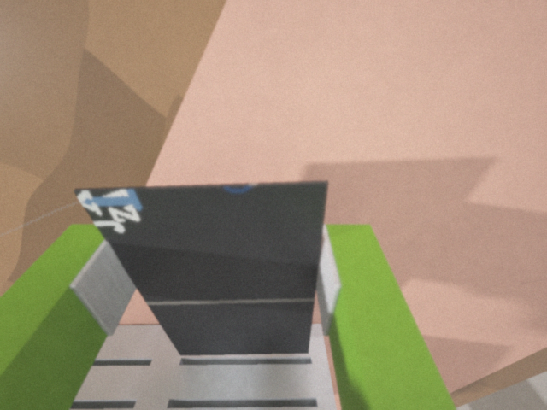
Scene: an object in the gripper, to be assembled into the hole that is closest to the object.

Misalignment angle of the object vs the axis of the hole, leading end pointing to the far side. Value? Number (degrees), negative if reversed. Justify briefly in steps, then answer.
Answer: If it were straight, the object would be seen about 29° from end-on
It's seen about 22° from end-on
Its back end leans 29 - 22 = 7° to the near side, so its leading end points to the far side
=> 7
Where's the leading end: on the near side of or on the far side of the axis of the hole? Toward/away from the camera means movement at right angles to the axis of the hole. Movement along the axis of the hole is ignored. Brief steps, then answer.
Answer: Leading end at (244, 353), hole at (246, 360)
Gap along the axis ≈ 3.7 mm
Pushed straight in, it lands at (244, 358)
Its miss has a component of 2.6 px to the far side
Scale that way ≈ 2.39 px/mm
Offset = 2.6 / 2.39 = 1.1 mm
=> Far side
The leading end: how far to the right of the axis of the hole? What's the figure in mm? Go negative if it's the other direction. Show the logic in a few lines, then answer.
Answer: Leading end at (244, 353), hole at (246, 360)
Gap along the axis ≈ 3.7 mm
Pushed straight in, it lands at (244, 358)
Its miss has a component of 1.1 px left
Scale that way ≈ 2.38 px/mm
Offset = 1.1 / 2.38 = 0.5 mm
=> -0.5
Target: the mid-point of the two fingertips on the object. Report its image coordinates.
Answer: (225, 250)
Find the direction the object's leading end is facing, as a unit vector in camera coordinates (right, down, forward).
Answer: [0.04, 0.78, 0.63]
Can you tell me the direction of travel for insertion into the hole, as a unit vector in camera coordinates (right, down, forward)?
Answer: [0.00, 0.86, 0.52]
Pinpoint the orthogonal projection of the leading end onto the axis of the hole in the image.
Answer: (245, 356)
